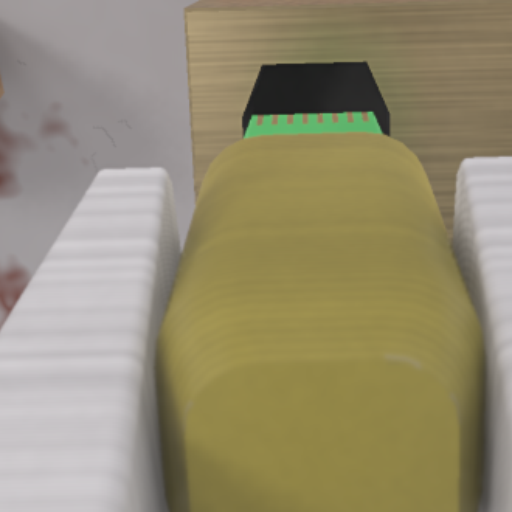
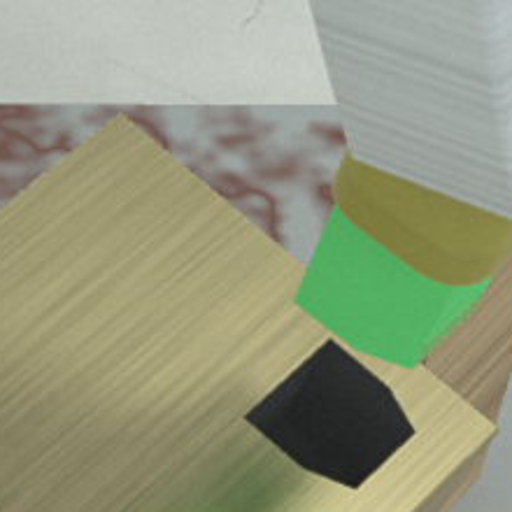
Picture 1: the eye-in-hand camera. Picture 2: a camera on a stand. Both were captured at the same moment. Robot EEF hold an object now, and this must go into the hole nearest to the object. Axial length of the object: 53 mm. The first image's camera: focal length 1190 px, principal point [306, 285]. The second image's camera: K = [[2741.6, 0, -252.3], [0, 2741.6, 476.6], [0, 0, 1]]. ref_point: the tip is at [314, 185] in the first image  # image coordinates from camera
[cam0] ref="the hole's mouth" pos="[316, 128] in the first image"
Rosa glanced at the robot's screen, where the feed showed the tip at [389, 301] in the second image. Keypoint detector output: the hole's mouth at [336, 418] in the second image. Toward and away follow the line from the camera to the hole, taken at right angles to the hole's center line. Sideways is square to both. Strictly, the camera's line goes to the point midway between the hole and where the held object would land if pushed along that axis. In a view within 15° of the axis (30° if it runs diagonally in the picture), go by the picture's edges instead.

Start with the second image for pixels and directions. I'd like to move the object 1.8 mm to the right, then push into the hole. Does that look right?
No. Tilt the object's rear end 4° to the right, pivoting on its tip. Then make that move, and guide it straight in.
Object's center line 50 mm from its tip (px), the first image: [322, 459]
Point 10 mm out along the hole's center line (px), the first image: [313, 145]
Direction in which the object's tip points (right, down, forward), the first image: [0.00, -0.36, 0.93]
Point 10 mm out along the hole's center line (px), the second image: [369, 367]
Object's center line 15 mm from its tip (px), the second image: [433, 208]
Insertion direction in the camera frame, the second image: [-0.16, 0.51, 0.85]
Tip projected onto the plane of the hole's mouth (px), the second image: [321, 409]
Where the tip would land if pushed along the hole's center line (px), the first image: [320, 145]
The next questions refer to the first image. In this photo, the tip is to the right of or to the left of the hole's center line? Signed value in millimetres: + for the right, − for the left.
0.4
